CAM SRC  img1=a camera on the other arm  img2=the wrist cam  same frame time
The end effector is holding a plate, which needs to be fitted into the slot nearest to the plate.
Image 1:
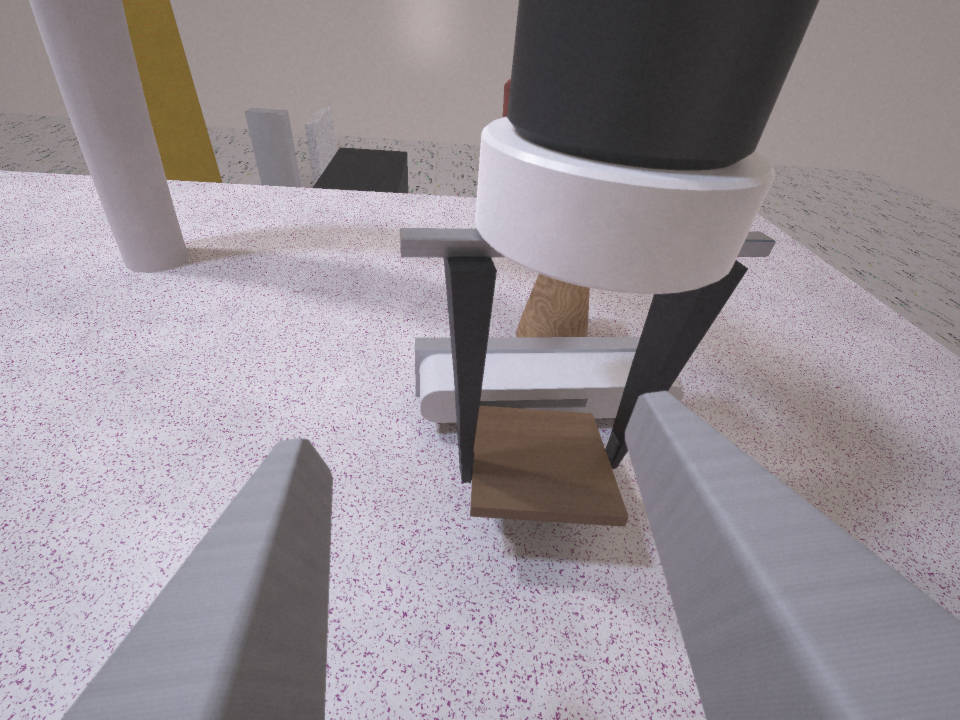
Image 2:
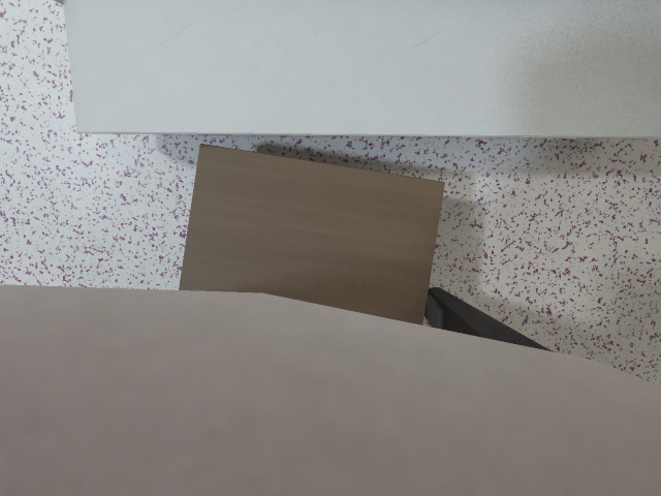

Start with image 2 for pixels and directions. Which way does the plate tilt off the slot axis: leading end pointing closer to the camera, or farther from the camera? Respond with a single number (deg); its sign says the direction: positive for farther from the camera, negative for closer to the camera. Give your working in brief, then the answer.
If it were straight, the plate would be seen about 93° from end-on
It's seen about 82° from end-on
Its back end leans 93 - 82 = 11° closer to the camera, so its leading end points farther from the camera
Final answer: 11
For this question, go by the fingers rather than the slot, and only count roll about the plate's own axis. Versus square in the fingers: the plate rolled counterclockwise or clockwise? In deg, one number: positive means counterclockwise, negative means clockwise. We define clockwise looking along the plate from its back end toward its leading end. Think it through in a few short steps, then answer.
Across its leading end, its midline runs from (202, 145) to (442, 183)
Square in the fingers, that would run from (203, 145) to (443, 182)
So it's rolled about 1° clockwise
Final answer: -1
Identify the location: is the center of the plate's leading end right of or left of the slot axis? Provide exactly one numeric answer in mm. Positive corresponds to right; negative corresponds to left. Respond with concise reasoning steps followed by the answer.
Leading end at (323, 164), slot at (323, 135)
Gap along the axis ≈ 7.2 mm
Pushed straight in, it lands at (323, 135)
Its miss has a component of 0.1 px left
Scale that way ≈ 3.9 px/mm
Offset = 0.1 / 3.9 = 0.0 mm
Final answer: 0.0
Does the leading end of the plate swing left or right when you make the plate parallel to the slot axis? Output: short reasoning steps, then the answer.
Leading end at (323, 164)
30 mm back along its center line: (306, 278)
If it were straight, that would be at (322, 275)
The difference has a component of 16.4 px left
At about 3.75 px/mm, that's 16.4 / 3.75 = 4.4 mm
Its back end leans asin(4.4 / 30) = 8° that way, so its leading end points right
Final answer: left
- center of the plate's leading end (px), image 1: (533, 413)
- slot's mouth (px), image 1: (531, 404)
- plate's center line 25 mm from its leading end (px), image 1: (538, 443)
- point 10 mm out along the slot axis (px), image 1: (534, 417)
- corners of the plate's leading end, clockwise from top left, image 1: (476, 405), (592, 413), (590, 421), (475, 413)
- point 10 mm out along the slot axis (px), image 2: (323, 175)
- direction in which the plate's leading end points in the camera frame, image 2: [0.15, -0.99, -0.02]
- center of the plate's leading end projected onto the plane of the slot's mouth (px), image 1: (531, 403)
